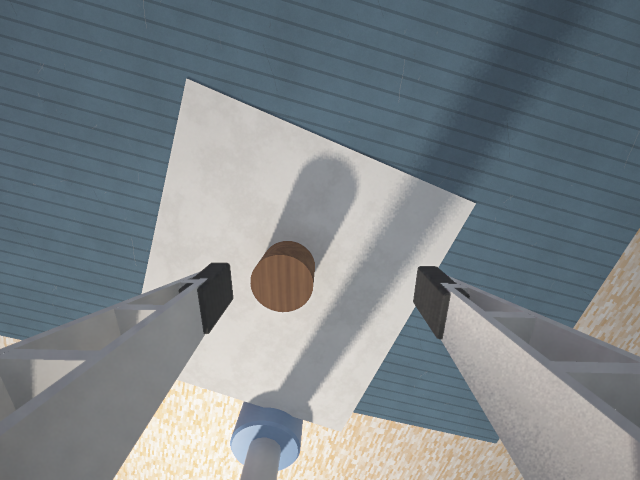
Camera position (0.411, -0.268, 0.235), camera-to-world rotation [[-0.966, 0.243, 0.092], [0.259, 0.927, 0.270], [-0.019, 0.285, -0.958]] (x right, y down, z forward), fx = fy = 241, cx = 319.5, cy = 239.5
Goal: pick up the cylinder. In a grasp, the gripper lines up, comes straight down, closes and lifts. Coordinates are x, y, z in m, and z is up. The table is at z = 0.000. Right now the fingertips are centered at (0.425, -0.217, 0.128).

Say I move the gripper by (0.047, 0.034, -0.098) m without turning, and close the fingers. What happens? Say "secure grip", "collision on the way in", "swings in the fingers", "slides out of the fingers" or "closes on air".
secure grip

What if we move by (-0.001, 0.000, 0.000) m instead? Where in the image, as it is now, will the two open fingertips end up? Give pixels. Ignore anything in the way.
(233, 281) and (416, 284)

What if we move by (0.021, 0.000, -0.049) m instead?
(230, 256) and (359, 258)

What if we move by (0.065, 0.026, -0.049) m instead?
(187, 302) and (307, 305)

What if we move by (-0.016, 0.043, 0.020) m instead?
(282, 377) and (481, 382)
